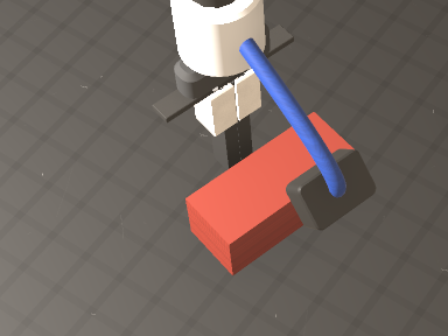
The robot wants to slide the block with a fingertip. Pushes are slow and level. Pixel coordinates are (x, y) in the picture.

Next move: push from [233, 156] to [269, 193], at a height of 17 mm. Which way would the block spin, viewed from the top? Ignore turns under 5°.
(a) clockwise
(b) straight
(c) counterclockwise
b
